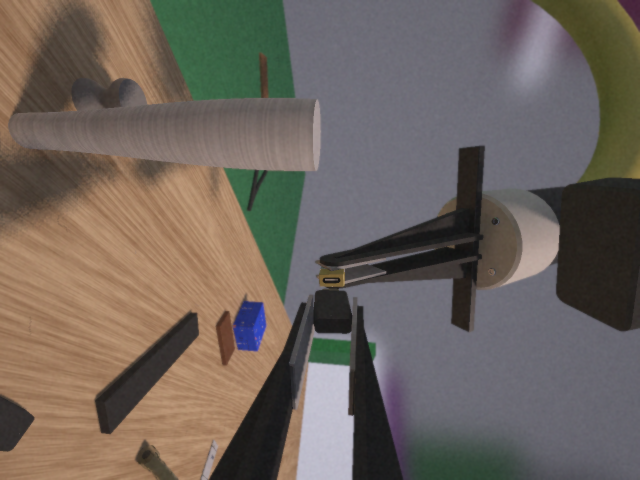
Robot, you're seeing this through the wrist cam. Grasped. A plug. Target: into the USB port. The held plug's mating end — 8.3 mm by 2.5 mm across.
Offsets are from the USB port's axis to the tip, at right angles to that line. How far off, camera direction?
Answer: 2.3 mm too far from the camera.
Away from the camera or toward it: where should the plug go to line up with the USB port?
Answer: Toward it
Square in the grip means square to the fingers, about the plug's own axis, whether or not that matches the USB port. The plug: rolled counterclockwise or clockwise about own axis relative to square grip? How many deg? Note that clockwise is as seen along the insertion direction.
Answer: counterclockwise, 0.2°
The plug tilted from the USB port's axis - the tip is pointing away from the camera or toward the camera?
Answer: away
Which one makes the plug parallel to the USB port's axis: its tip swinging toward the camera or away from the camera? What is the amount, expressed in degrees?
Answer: toward, 2.6°
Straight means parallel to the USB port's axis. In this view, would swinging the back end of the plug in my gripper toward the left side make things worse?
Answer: No
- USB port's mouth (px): [331, 280]
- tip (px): [330, 291]
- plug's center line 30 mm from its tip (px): [332, 318]
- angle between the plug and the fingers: 14.5°
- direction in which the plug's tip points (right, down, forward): [0.01, -0.18, 0.98]
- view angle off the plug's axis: 20.0°
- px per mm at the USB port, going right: 2.0
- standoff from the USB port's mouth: 8.3 mm
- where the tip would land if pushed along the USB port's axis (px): [331, 284]
